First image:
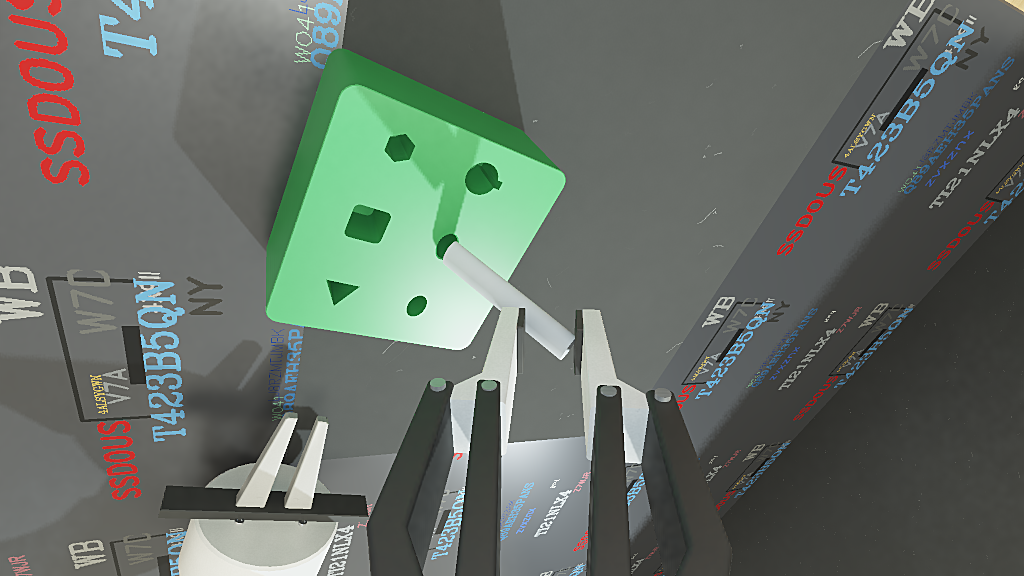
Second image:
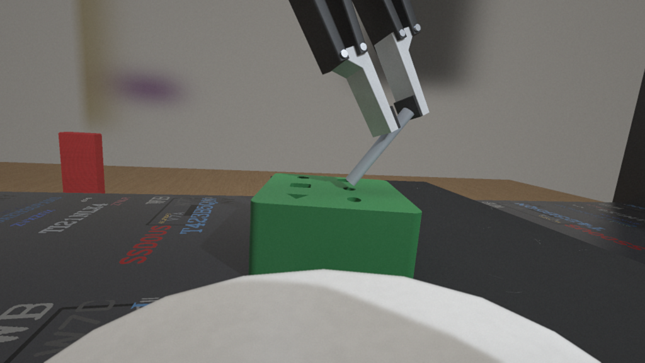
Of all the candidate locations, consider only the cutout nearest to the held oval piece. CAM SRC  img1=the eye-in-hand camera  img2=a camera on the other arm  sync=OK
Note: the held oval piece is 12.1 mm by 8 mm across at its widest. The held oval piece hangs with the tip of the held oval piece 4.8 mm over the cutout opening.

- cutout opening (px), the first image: [447, 246]
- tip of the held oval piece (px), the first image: [450, 252]
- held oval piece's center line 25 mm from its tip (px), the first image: [494, 288]
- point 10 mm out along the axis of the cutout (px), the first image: [453, 259]
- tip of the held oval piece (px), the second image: [349, 182]
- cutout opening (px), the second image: [349, 188]
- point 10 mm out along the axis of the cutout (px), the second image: [350, 174]
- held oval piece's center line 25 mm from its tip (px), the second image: [372, 154]
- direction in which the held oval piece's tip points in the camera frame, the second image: [-0.63, 0.77, 0.13]
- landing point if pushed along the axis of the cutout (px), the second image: [349, 188]
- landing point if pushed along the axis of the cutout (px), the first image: [447, 246]

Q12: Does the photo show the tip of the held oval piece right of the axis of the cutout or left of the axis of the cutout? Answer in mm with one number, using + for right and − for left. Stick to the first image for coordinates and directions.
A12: 0.1

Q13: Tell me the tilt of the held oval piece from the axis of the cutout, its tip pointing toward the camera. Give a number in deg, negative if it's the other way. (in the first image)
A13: 26.4

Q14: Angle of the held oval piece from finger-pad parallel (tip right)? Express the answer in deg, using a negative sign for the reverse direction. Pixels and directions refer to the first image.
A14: -51.7

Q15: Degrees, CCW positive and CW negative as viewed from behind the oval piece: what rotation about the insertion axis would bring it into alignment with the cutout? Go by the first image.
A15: -9.0°
